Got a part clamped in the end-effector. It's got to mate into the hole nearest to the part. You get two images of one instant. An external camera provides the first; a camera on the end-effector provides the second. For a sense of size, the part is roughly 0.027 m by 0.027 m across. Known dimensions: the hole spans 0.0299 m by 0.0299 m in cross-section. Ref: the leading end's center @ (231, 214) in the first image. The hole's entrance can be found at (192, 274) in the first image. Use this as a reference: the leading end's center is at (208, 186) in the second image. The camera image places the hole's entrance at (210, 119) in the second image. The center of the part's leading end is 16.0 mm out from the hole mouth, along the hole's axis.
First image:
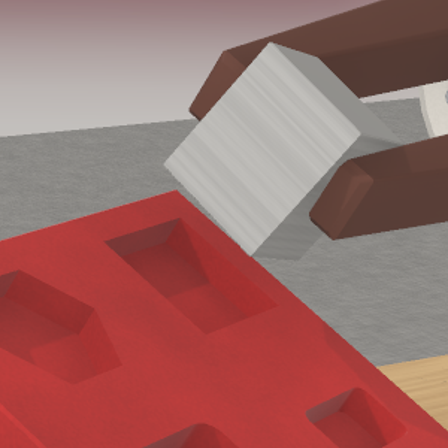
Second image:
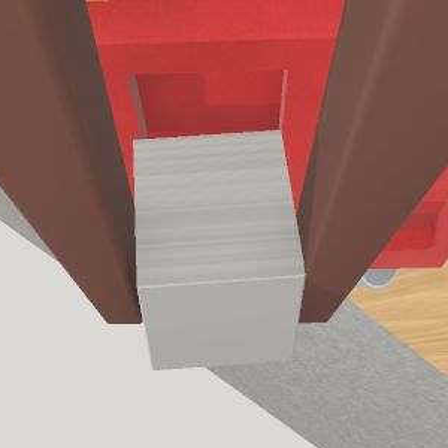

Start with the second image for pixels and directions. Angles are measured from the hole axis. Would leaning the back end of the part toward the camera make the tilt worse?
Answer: Yes

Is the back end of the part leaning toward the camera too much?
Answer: Yes

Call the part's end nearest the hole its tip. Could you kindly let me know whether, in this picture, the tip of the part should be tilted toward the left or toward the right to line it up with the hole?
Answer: The tip should be tilted toward the right.

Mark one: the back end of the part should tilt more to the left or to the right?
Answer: left

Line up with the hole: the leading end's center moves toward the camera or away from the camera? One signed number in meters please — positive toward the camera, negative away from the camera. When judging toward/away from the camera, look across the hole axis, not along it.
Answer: -0.0012

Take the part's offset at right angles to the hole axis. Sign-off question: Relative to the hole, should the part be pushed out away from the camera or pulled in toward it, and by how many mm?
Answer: Out away from the camera, 1.2 mm

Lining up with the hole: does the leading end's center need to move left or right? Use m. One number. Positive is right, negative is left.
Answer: 0.0003

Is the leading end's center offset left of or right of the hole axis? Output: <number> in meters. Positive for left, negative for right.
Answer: 0.0003

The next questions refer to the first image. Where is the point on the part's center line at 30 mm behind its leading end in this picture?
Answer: (327, 106)

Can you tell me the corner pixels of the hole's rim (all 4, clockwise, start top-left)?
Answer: (103, 241), (180, 217), (279, 305), (205, 334)

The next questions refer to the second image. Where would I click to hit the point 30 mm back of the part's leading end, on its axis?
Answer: (220, 311)

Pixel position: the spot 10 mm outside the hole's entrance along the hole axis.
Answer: (210, 162)

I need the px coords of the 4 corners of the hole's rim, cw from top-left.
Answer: (127, 74), (288, 70), (279, 156), (146, 159)

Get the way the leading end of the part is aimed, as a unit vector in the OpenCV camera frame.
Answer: [-0.07, -0.86, 0.51]

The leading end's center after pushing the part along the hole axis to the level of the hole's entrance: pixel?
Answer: (208, 115)

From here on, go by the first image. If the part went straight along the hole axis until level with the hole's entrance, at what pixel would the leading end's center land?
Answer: (194, 272)

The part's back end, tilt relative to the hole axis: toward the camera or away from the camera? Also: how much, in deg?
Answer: Away, 12 deg

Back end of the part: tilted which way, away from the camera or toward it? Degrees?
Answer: Away from the camera, 12°
